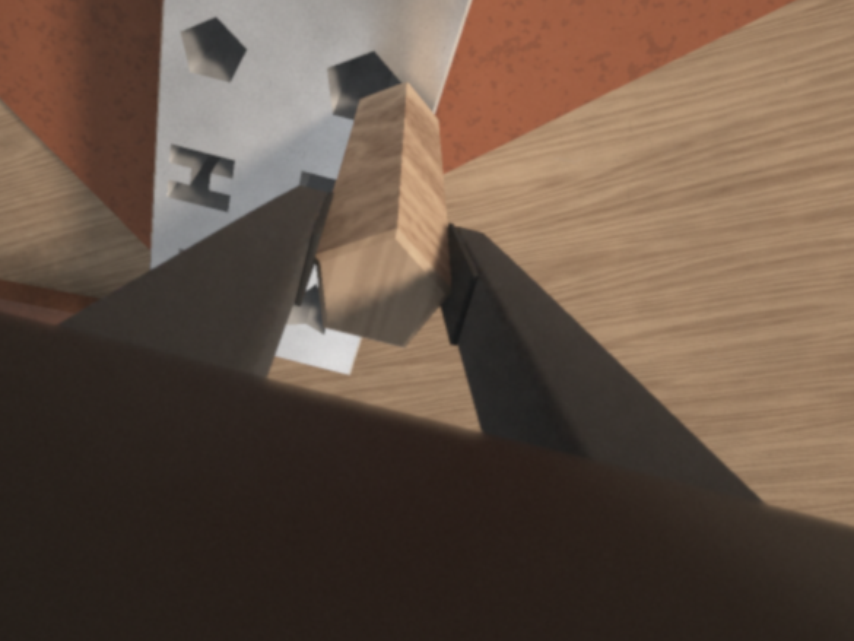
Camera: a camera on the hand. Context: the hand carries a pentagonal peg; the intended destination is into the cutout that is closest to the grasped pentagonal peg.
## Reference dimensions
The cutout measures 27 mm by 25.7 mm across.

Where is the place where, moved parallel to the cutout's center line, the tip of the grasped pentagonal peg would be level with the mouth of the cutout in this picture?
(396, 115)
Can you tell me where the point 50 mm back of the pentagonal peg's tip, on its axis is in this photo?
(389, 180)
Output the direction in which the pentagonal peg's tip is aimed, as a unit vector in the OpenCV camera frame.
[0.08, -0.43, 0.90]
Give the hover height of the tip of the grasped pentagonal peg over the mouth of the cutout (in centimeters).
0.38 cm
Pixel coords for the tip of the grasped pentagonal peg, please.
(396, 120)
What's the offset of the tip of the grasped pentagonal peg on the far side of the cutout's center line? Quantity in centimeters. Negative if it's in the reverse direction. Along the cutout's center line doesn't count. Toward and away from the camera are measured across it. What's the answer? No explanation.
0.61
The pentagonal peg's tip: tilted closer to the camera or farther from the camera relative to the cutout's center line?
Farther
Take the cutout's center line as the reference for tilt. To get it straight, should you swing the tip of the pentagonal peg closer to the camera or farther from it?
closer
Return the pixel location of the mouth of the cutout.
(364, 90)
